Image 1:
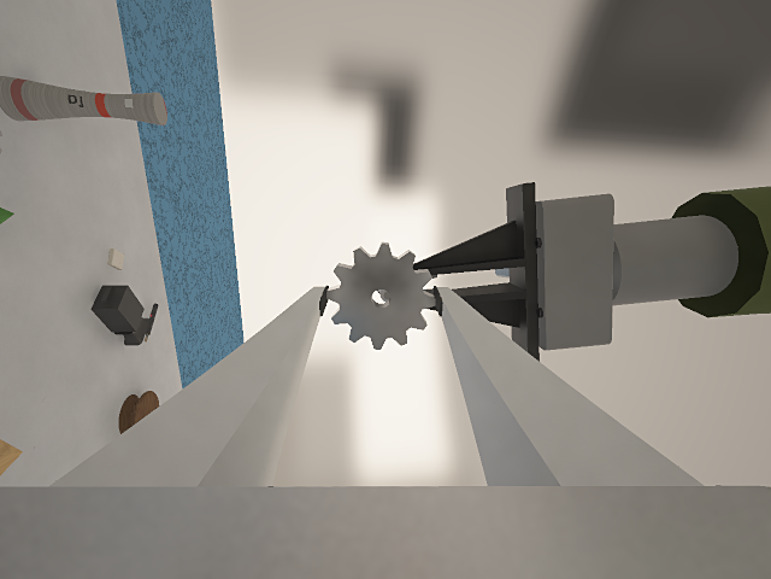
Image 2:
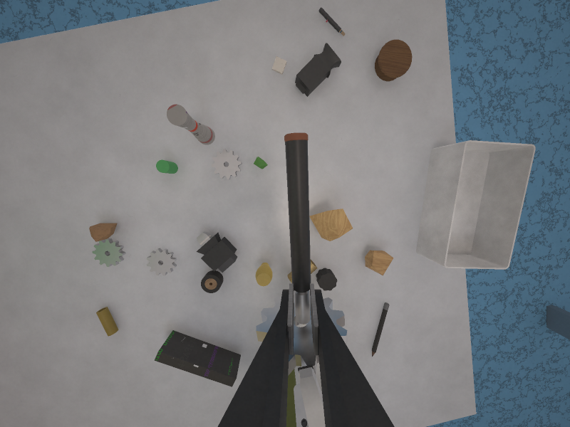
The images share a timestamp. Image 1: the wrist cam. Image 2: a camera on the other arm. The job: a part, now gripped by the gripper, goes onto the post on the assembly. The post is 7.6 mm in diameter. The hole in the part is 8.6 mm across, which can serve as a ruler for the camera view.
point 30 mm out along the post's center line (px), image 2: (304, 364)

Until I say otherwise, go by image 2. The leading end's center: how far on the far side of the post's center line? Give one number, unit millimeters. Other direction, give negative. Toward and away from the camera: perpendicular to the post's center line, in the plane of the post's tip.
3
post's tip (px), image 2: (302, 321)
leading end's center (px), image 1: (381, 294)
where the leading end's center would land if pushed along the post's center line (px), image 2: (300, 316)

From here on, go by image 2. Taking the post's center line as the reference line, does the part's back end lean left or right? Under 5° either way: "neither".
neither

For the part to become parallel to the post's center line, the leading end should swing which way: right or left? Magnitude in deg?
right, 2°

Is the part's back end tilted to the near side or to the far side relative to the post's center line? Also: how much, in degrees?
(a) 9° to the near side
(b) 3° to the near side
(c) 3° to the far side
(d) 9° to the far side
c

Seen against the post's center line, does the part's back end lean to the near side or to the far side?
far side
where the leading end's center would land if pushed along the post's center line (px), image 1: (380, 293)
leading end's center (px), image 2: (300, 320)
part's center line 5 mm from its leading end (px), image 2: (301, 327)
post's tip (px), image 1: (388, 295)
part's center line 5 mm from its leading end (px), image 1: (381, 297)
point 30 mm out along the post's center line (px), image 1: (393, 310)
